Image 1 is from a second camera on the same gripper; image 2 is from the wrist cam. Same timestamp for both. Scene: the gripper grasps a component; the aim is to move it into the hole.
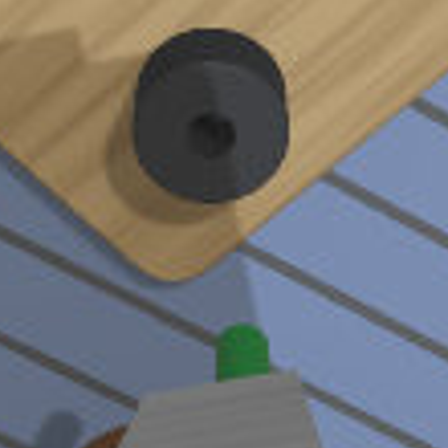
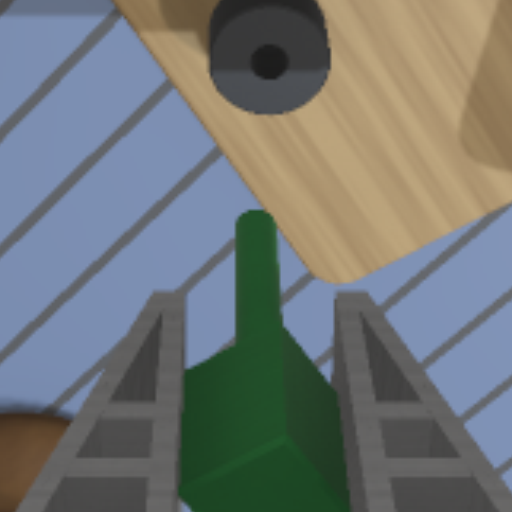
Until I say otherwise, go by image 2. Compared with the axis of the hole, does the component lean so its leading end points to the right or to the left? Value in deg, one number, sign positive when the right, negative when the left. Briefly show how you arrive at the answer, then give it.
Leading end at (255, 224)
30 mm back along its center line: (261, 394)
If it were straight, that would be at (261, 394)
The difference has a component of 0.0 px to the right
At about 10.28 px/mm, that's 0.0 / 10.28 = 0.0 mm
Its tail end leans asin(0.0 / 30) = 0° that way
So: 0
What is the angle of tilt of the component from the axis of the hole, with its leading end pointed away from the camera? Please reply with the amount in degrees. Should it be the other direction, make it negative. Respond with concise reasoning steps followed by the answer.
If it were straight, the component would be seen about 33° from end-on
It's seen about 33° from end-on
Its tail end leans 33 - 33 = 0°
So: 0
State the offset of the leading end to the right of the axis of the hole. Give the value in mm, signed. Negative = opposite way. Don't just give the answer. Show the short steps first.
Leading end at (255, 224), hole at (269, 62)
Gap along the axis ≈ 38.8 mm
Pushed straight in, it lands at (250, 76)
Its miss has a component of 19.9 px to the left
Scale that way ≈ 6.99 px/mm
Offset = 19.9 / 6.99 = 2.8 mm
So: -2.8
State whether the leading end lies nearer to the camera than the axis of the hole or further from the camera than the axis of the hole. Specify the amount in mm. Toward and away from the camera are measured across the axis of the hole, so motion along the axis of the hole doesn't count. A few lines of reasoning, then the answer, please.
Image 2: leading end at (255, 224), hole at (269, 62)
Image 1: leading end at (241, 344), hole at (210, 135)
Let g be the gap along the axis, d the offset away from image 2's camera, and s the offset to the right in image 2
s ≈ -2.8 mm
In image 2 it looks 18.9 mm out along the axis: 0.44 g + 0.9 d + 0.02 s = 18.9
In image 1 it looks 19.1 mm out along the axis: 0.44 g - 0.22 d - 0.87 s = 19.1
Solving: g = 38.9 mm, d = 2.0 mm
So: Further, 2.0 mm
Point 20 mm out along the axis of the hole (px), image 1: (211, 223)
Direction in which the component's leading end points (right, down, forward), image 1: [0.00, -0.43, 0.90]
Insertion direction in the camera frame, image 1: [0.00, -0.43, 0.90]
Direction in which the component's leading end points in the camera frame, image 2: [0.00, -0.43, 0.90]
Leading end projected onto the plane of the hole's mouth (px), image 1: (235, 153)
